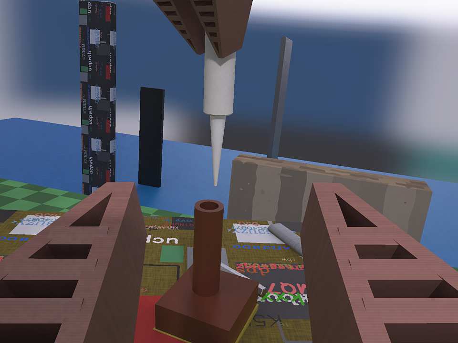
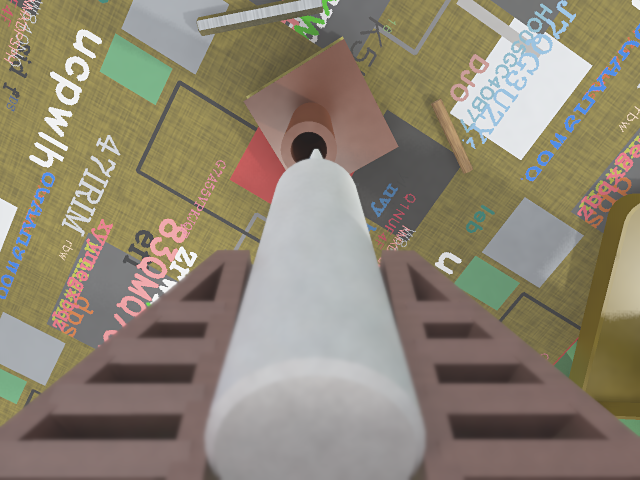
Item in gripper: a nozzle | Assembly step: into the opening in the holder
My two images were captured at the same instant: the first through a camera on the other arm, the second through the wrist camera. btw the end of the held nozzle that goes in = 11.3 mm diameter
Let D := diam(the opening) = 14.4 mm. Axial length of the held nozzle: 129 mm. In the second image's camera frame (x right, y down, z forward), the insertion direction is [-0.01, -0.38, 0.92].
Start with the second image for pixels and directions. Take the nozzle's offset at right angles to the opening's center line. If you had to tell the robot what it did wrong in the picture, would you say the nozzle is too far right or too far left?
I'd say it's too far right.

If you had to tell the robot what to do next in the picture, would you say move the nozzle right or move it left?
I'd say move it left.
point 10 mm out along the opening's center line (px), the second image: (308, 155)
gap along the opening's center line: 17 mm
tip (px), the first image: (215, 185)
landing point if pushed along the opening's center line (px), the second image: (316, 143)
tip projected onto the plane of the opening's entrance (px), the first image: (214, 206)
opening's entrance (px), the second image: (308, 150)

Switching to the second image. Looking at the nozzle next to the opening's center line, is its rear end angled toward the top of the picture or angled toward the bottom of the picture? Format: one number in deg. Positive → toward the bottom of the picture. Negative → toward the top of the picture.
1
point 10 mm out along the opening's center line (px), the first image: (209, 193)
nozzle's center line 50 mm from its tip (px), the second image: (316, 193)
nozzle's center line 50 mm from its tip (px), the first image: (217, 118)
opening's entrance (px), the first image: (209, 205)
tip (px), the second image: (316, 151)
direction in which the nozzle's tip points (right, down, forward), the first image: [-0.04, 0.93, 0.36]

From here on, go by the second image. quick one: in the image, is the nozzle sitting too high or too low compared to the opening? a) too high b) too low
a

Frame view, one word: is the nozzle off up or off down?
up
